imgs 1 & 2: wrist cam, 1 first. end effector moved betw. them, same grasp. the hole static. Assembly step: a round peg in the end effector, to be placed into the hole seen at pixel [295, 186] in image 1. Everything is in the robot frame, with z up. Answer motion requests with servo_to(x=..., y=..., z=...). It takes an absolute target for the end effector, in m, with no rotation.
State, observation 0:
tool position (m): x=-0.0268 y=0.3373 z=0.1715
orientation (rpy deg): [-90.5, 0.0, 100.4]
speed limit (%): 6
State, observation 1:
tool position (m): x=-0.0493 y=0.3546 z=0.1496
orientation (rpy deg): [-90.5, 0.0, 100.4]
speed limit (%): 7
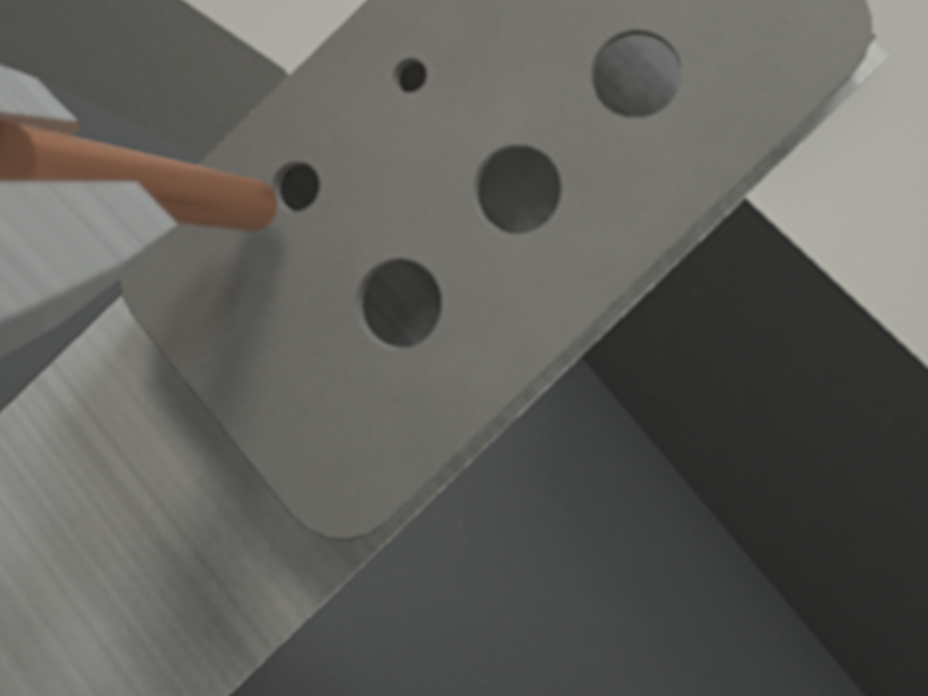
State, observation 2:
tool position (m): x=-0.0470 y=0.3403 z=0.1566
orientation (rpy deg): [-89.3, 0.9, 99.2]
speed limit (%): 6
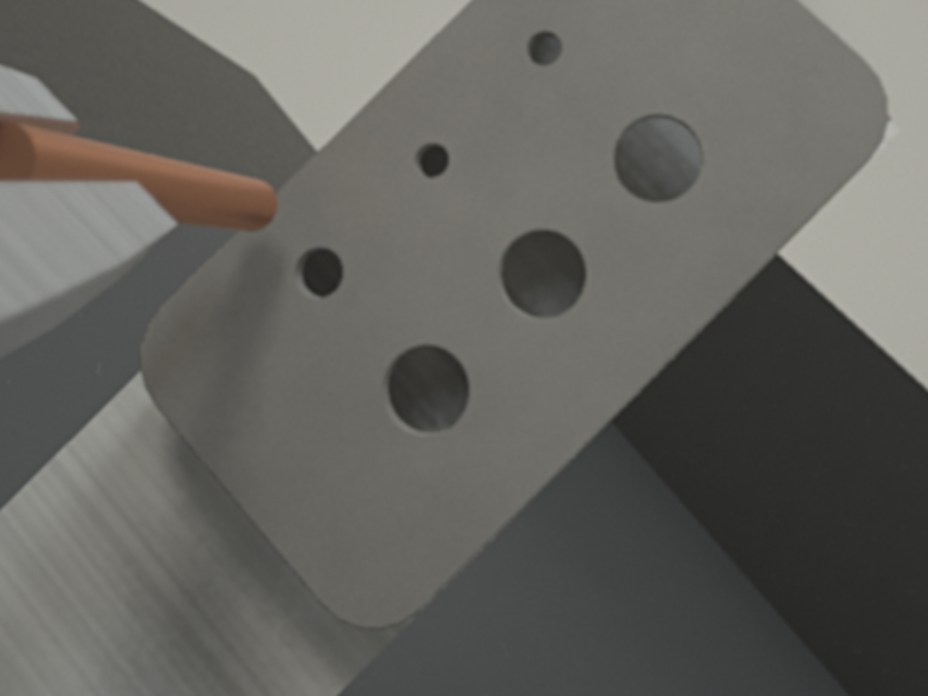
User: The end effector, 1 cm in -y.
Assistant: servo_to(x=-0.0470, y=0.3303, z=0.1566)

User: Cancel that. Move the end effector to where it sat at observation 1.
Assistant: servo_to(x=-0.0493, y=0.3546, z=0.1496)
